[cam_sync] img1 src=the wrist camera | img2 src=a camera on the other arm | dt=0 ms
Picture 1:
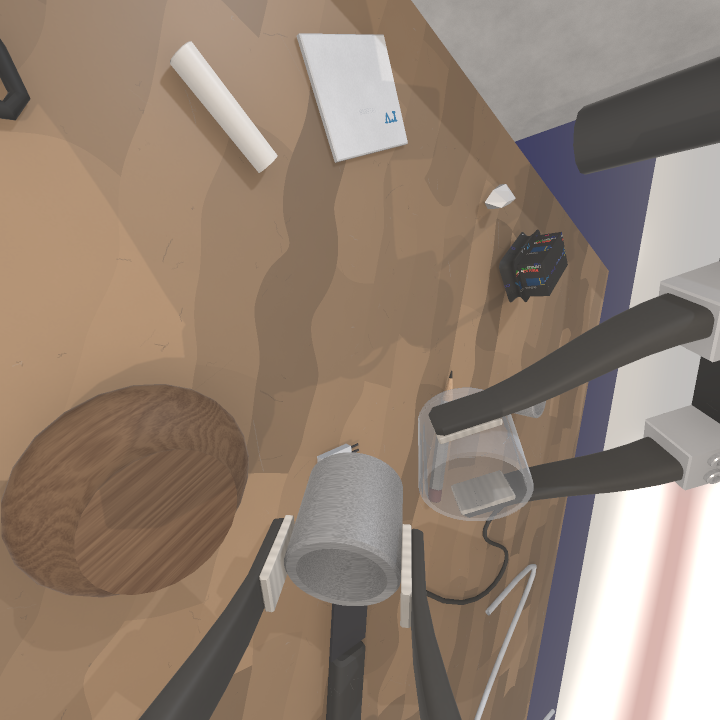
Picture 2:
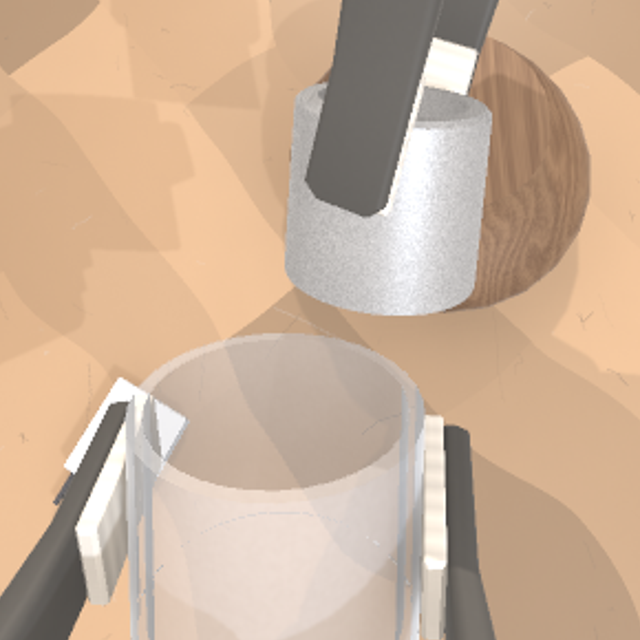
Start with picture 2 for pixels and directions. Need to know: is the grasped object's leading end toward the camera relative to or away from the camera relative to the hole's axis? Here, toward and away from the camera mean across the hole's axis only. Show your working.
Picture 2: leading end at (379, 269), hole at (277, 402)
Picture 1: leading end at (355, 486), hole at (474, 489)
Let g be the gap along the axis, d the offset away from picture 2's camera, and s the offset to the right in picture 2
s ≈ 13.0 mm
In picture 2 it looks 18.2 mm out along the axis: 0.86 g + 0.51 d - 0.04 s = 18.2
In picture 1 it looks -34.8 mm across the axis (right is positive): -0.99 d - 0.16 s = -34.8
Solving: g = 2.2 mm, d = 33.1 mm
Final answer: away
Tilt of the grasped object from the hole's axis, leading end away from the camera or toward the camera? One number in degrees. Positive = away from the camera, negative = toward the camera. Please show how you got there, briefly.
If it were straight, the grasped object would be seen about 68° from end-on
It's seen about 66° from end-on
Its rear end leans 68 - 66 = 2° toward the camera, so its leading end points away from the camera
Final answer: 2
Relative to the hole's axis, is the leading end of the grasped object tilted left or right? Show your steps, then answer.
Leading end at (379, 269)
10 mm back along its center line: (384, 207)
If it were straight, that would be at (380, 206)
The difference has a component of 3.9 px right
At about 6.61 px/mm, that's 3.9 / 6.61 = 0.6 mm
Its rear end leans asin(0.6 / 10) = 3° that way, so its leading end points left
Final answer: left
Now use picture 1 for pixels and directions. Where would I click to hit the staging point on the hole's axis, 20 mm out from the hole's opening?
(485, 557)
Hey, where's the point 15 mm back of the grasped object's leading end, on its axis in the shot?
(348, 531)
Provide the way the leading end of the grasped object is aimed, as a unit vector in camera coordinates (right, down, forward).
[0.12, -0.50, 0.86]
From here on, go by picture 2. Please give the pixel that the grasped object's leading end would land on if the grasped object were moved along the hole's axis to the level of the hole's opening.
(378, 282)
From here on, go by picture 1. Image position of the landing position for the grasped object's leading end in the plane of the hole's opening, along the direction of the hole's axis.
(356, 481)
